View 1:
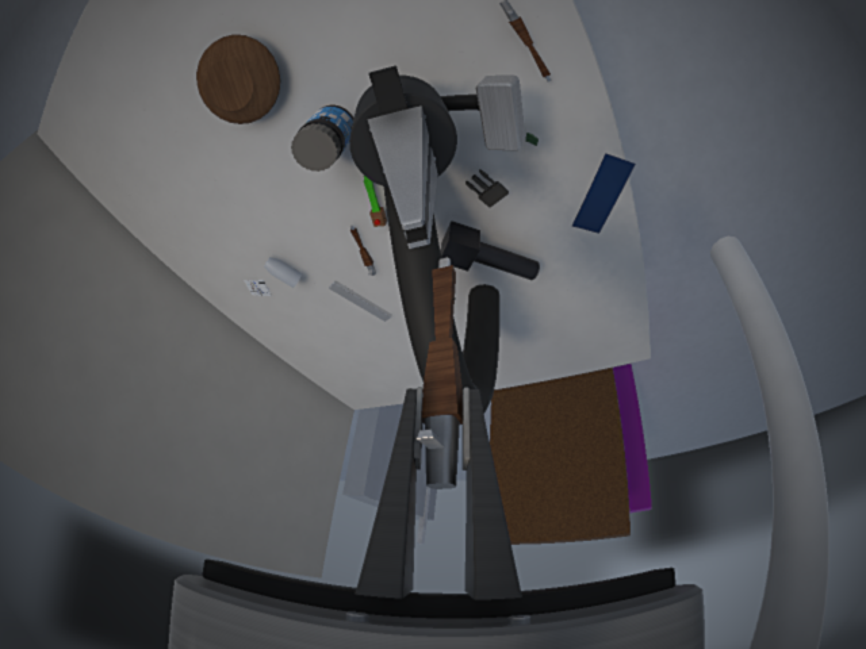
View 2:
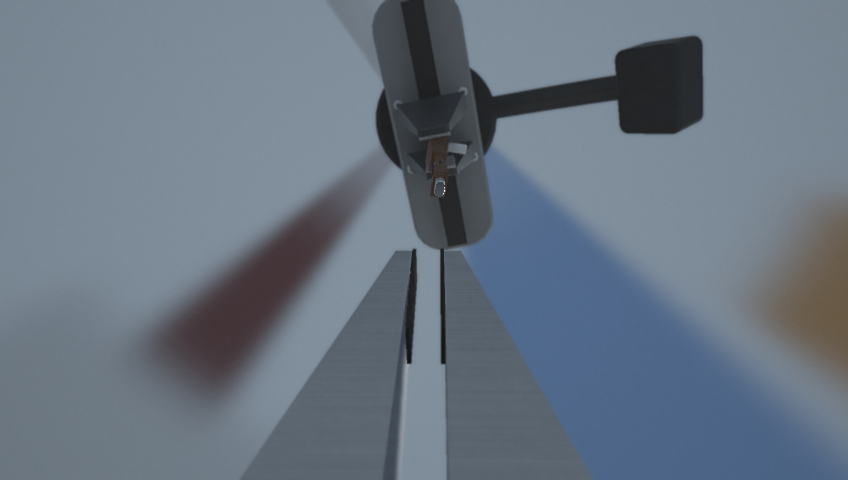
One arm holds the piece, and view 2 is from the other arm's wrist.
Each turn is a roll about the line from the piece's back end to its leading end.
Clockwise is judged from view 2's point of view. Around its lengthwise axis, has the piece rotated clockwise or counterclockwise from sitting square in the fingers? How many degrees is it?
Clockwise, 20°
